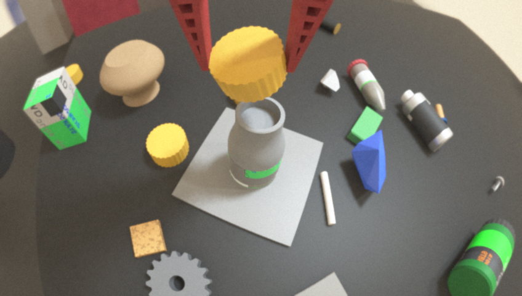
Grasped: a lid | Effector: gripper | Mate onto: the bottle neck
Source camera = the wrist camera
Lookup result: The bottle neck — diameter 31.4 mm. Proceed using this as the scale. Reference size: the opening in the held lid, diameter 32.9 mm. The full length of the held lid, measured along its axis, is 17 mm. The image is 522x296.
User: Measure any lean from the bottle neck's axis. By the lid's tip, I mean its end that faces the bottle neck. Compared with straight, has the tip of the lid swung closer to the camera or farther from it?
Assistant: farther
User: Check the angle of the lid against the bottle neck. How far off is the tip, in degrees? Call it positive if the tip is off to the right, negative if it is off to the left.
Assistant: +16°
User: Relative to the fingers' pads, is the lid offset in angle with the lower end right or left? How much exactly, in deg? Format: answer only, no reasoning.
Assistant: 15 degrees right
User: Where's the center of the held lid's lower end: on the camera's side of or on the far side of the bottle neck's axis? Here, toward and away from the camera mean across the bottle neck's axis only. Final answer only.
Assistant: Far side
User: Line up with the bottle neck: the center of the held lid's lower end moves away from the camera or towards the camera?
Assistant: Towards
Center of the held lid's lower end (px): (252, 72)
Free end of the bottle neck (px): (260, 112)
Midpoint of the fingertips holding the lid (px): (248, 62)
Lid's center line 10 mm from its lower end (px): (247, 61)
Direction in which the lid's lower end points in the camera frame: [0.21, 0.28, 0.94]
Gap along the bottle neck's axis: 26 mm
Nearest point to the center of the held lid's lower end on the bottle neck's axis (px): (264, 80)
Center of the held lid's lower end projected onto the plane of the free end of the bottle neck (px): (250, 104)
